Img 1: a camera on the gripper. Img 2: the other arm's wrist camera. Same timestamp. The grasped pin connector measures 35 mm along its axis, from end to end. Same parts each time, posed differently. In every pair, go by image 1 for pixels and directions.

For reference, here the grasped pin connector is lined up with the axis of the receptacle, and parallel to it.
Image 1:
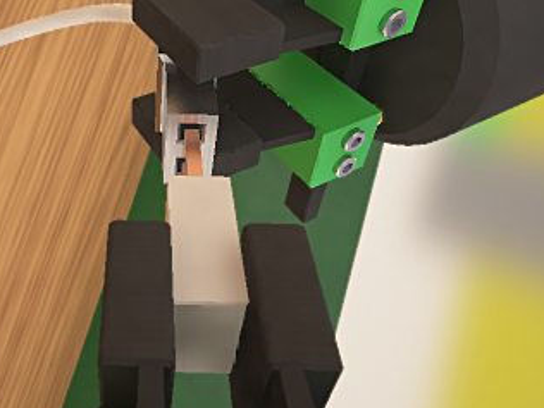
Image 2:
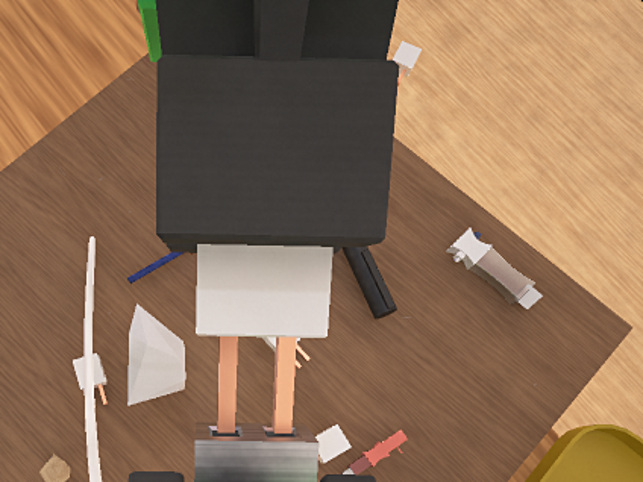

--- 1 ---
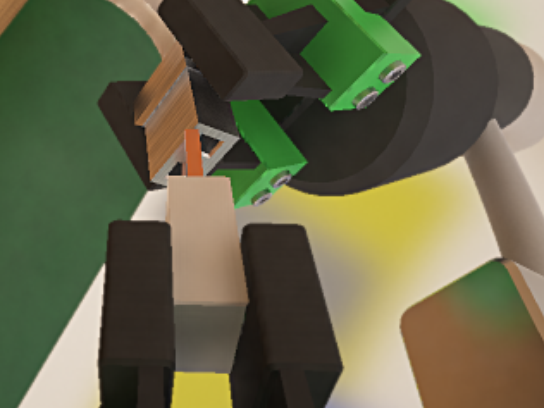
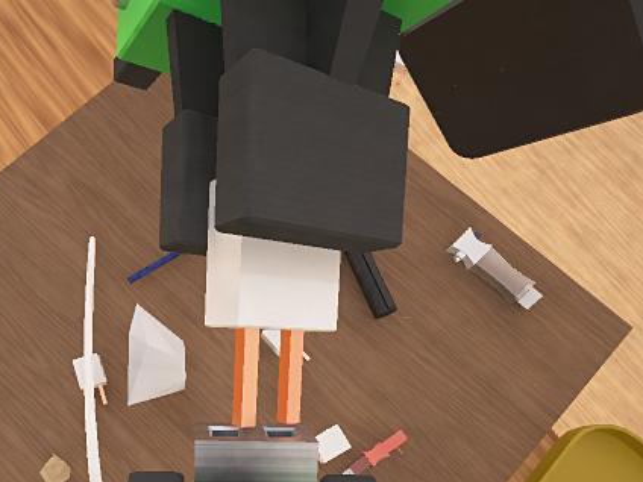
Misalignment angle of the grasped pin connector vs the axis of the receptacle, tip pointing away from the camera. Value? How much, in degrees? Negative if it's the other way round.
4
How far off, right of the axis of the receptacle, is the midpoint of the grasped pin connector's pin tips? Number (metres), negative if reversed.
0.000
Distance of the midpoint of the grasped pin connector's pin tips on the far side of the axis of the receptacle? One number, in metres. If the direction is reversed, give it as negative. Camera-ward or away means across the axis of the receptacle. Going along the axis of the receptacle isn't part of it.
-0.003
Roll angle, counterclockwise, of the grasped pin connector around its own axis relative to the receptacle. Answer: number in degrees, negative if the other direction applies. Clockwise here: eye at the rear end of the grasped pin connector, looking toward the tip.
28
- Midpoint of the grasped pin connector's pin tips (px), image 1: (189, 151)
